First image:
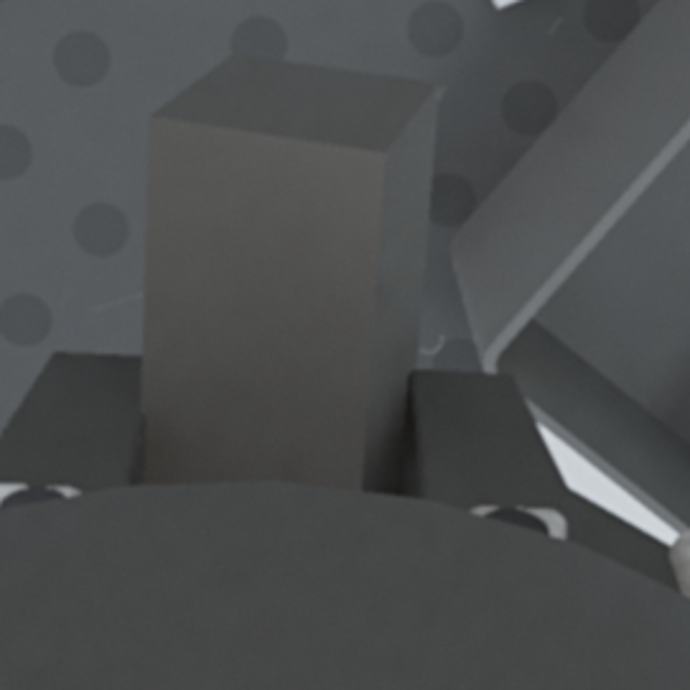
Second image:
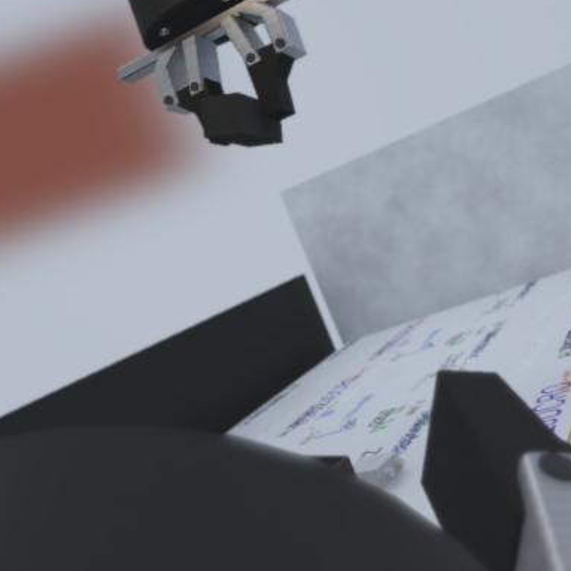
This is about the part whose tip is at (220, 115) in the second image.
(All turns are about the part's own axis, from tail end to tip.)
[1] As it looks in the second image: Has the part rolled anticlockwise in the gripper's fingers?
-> no
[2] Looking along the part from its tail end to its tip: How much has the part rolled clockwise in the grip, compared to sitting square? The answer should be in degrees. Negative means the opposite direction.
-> -17
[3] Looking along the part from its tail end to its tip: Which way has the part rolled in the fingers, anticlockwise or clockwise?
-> anticlockwise
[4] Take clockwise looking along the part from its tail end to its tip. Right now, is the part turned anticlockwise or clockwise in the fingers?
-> anticlockwise
